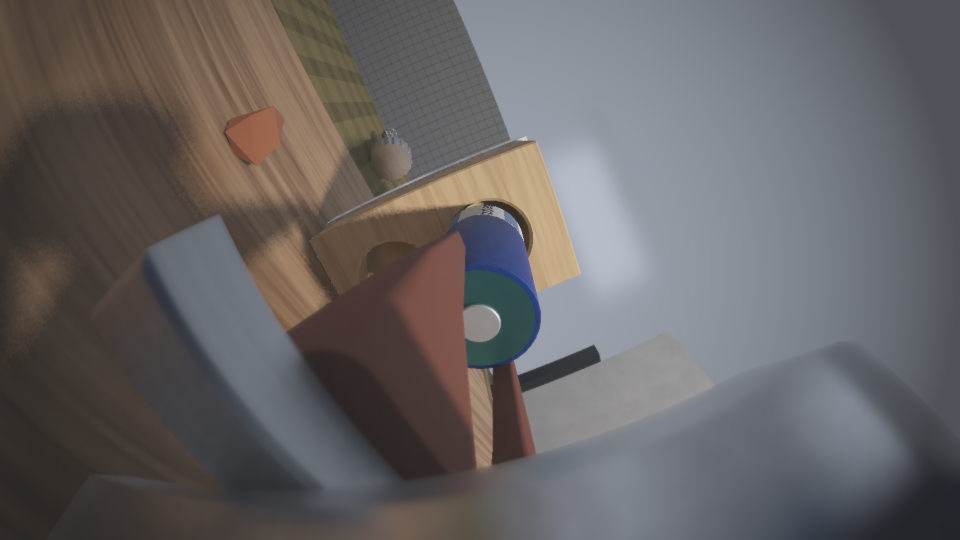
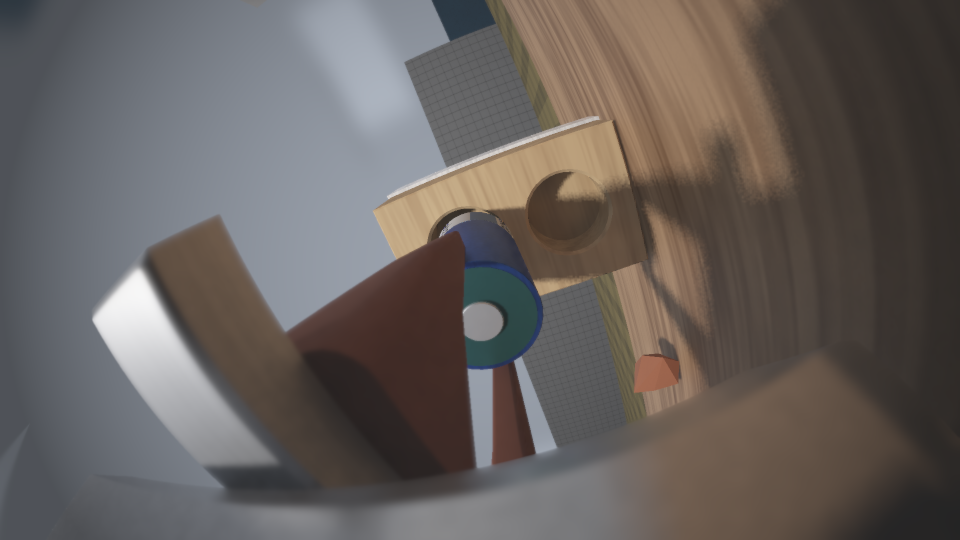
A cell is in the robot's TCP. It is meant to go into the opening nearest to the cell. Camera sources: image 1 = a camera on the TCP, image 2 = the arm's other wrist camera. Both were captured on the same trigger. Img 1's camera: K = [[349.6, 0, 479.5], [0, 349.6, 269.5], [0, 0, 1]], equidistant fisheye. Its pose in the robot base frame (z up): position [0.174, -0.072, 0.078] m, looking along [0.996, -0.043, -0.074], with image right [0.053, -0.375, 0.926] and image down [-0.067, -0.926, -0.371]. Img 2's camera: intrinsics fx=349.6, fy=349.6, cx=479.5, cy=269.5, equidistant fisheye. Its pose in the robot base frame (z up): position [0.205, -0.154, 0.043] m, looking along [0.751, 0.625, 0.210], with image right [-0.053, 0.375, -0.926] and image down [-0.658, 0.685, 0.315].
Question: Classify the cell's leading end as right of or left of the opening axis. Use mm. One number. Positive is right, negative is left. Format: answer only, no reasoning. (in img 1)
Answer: -3
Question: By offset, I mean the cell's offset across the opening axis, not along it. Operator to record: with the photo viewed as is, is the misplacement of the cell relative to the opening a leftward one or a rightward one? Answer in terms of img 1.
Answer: Leftward
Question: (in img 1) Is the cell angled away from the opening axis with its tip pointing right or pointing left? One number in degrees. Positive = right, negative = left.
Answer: 7
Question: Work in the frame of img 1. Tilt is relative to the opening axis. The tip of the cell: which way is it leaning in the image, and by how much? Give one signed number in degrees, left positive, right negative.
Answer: -7°
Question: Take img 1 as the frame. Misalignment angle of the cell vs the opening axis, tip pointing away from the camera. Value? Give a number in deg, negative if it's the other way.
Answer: -1
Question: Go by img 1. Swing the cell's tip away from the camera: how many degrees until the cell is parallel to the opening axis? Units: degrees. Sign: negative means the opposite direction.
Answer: 1
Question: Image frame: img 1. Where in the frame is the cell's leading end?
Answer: (484, 242)
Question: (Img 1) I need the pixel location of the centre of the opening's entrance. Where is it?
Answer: (490, 241)
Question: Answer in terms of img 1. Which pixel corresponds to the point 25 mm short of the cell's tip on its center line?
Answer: (482, 266)
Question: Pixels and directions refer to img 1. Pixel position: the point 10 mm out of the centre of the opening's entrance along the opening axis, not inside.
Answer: (492, 248)
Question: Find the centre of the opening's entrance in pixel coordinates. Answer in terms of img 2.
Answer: (469, 248)
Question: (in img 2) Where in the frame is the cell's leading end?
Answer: (476, 249)
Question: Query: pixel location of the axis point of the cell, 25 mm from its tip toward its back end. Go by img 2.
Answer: (477, 271)
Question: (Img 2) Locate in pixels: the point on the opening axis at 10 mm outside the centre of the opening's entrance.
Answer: (467, 257)
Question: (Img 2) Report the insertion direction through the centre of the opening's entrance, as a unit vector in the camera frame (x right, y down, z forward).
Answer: [0.07, -0.41, 0.91]
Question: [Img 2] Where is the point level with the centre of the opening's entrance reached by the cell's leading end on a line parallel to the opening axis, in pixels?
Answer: (476, 248)
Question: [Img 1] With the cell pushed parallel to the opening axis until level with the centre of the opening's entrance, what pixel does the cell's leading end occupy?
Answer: (483, 241)
